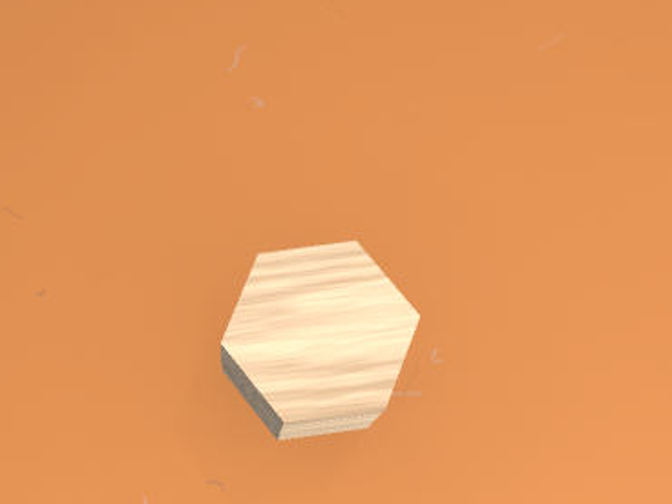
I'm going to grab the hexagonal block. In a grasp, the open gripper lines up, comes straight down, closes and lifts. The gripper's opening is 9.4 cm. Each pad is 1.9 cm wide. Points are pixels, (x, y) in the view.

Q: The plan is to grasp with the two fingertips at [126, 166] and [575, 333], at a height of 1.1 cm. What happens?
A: A finger catches its edge, and pushes it aside.
